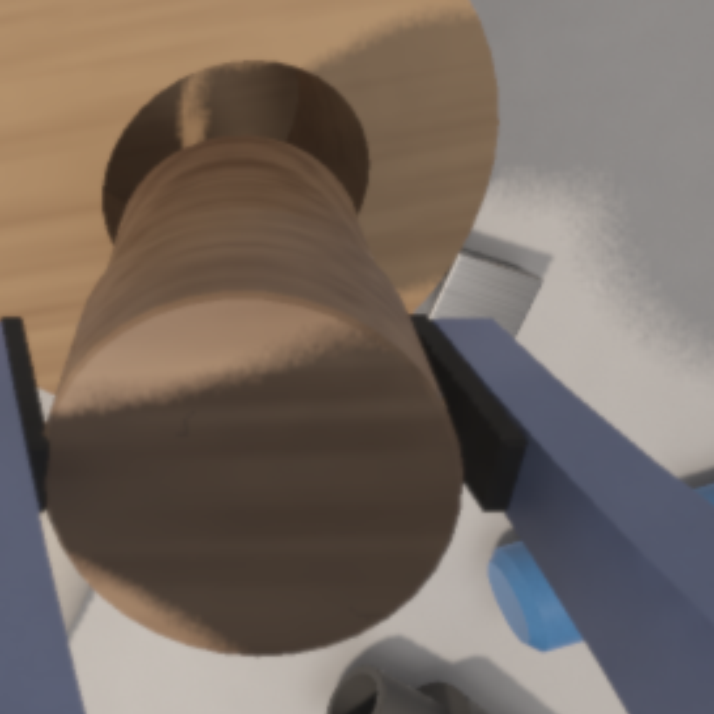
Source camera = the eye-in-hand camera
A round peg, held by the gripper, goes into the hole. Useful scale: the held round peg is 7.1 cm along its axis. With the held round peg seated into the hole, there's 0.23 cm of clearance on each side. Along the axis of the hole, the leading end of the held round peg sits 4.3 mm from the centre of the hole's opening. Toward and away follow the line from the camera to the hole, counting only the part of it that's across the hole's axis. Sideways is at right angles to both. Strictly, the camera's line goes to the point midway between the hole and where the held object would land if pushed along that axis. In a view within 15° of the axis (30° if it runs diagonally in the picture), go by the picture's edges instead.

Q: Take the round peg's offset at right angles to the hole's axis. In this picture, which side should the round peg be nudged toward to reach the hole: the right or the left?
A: It should be nudged toward the right.
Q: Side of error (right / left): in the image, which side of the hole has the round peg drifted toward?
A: Left
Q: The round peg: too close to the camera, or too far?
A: Too far
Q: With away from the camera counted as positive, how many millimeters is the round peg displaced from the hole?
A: 5 mm
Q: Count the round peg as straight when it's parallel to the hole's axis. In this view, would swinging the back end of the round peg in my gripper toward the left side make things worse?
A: Yes
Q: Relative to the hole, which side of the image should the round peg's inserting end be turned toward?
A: Left
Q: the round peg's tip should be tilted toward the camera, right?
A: yes
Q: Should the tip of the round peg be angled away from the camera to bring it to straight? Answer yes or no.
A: no
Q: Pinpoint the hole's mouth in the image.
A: [234, 188]
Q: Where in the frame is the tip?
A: [236, 246]
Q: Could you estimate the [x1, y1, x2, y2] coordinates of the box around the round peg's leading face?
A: [133, 147, 343, 340]
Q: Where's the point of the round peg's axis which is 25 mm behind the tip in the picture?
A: [237, 306]
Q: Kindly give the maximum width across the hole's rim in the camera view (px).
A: 276 px
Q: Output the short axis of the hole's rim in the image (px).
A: 232 px
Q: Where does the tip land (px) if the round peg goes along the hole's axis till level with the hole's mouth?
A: [228, 232]
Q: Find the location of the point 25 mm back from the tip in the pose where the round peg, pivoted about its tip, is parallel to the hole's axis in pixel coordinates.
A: [291, 340]
